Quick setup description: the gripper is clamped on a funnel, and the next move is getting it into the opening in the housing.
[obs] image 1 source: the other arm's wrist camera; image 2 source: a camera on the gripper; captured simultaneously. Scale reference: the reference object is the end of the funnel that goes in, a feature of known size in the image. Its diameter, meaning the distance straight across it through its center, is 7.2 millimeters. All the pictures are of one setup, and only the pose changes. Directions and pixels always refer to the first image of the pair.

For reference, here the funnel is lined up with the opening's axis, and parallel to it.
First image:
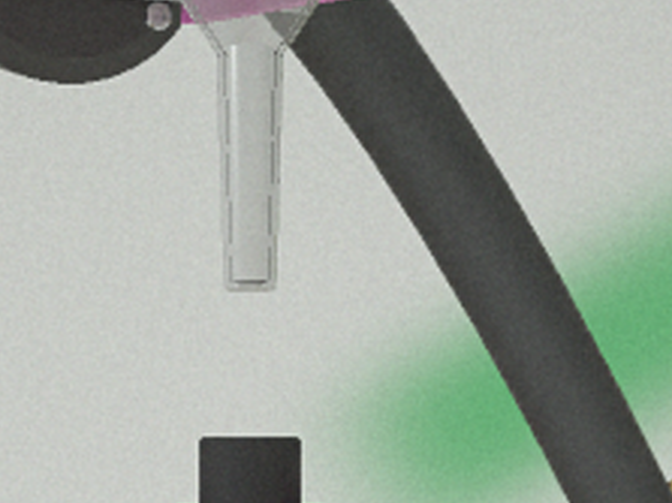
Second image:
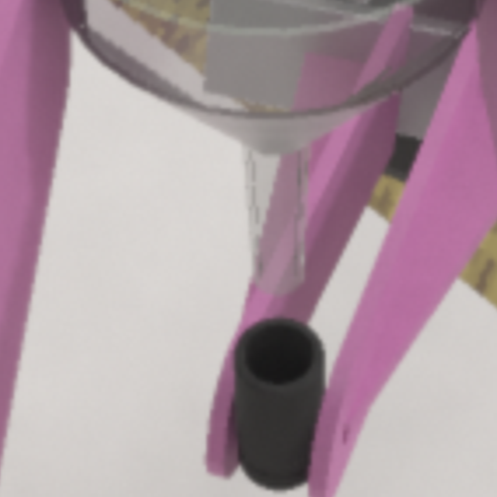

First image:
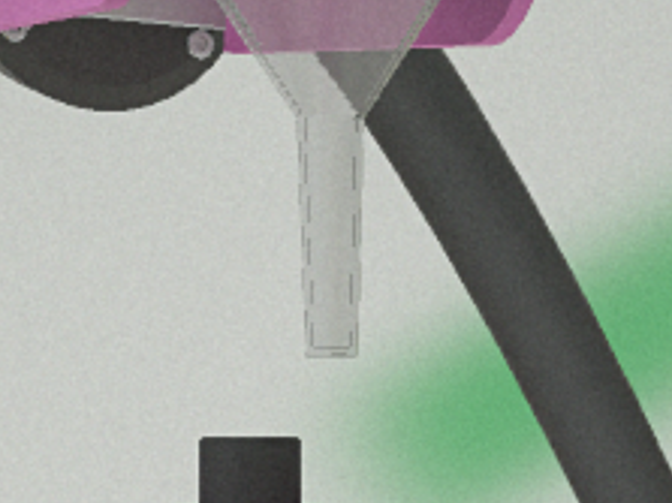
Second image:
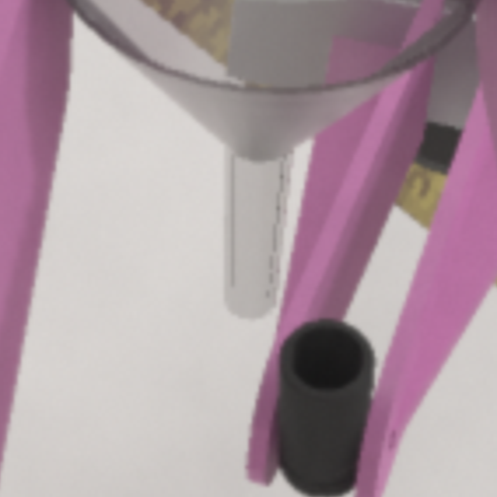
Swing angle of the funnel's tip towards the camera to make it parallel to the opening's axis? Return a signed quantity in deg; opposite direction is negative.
7

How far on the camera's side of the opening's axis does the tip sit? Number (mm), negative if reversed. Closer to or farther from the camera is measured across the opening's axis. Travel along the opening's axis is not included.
-1

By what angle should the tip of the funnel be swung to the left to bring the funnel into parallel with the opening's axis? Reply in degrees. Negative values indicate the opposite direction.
1
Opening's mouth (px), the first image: (249, 437)
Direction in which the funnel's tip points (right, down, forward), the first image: [0.02, 0.98, 0.20]
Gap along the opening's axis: 9 mm

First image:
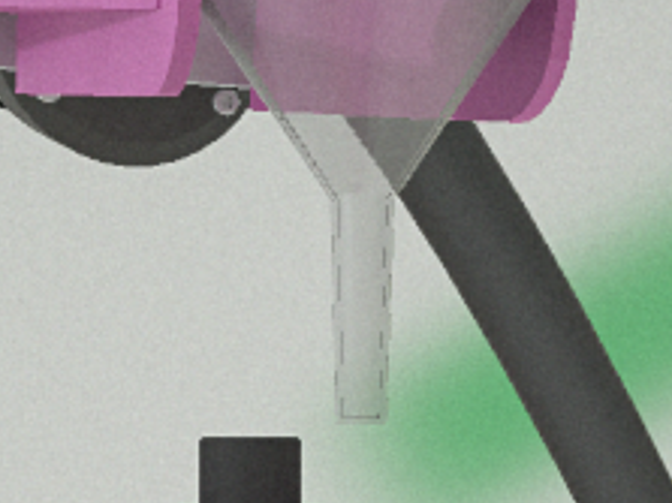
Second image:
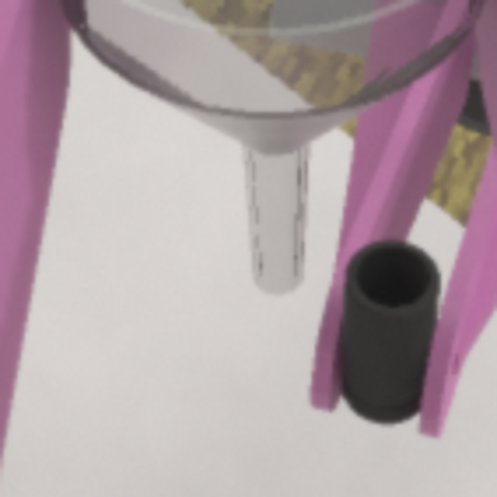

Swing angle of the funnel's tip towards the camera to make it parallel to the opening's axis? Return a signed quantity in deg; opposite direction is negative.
0

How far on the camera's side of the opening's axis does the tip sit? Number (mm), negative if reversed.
-5

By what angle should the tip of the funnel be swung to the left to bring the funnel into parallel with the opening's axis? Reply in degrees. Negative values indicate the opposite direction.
0
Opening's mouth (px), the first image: (249, 437)
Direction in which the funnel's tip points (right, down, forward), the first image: [0.00, 1.00, 0.08]
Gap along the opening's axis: 1 mm
